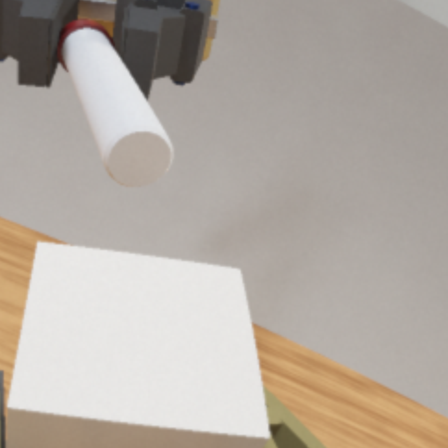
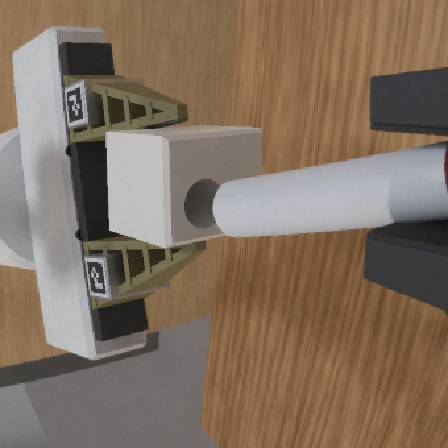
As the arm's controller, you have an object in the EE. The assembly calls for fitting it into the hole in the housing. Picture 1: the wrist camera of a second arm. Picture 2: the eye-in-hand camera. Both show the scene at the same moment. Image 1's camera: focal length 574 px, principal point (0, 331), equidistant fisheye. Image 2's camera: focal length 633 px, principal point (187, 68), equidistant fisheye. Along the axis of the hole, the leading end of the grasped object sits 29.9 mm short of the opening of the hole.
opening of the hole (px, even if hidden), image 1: (153, 314)
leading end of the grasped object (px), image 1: (139, 159)
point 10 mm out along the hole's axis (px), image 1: (151, 278)
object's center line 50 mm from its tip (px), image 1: (97, 71)
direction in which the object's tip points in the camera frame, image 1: [0.04, 0.73, -0.68]
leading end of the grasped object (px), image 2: (233, 209)
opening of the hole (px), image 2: (204, 203)
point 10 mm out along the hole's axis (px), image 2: (225, 207)
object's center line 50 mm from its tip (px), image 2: (392, 188)
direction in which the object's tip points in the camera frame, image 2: [-0.60, 0.24, 0.77]
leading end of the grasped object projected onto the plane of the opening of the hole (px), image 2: (165, 195)
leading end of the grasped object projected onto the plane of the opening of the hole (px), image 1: (145, 249)
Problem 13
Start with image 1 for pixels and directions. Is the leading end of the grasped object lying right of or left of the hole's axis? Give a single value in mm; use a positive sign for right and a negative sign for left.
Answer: -1
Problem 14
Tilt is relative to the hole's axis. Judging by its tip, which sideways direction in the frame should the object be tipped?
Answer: Left
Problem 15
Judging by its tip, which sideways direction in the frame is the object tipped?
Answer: Right
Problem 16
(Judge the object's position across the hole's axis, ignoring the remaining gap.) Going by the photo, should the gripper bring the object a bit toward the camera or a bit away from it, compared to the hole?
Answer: A bit away from the camera, 15 mm.
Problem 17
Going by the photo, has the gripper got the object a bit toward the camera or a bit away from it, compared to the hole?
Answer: A bit toward the camera, 15 mm.
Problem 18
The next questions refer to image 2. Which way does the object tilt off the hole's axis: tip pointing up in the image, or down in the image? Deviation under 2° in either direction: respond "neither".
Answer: down
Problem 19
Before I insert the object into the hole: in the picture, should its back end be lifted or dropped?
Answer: Dropped
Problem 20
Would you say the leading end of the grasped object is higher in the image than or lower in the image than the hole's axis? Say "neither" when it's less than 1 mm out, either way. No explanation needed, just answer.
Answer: neither
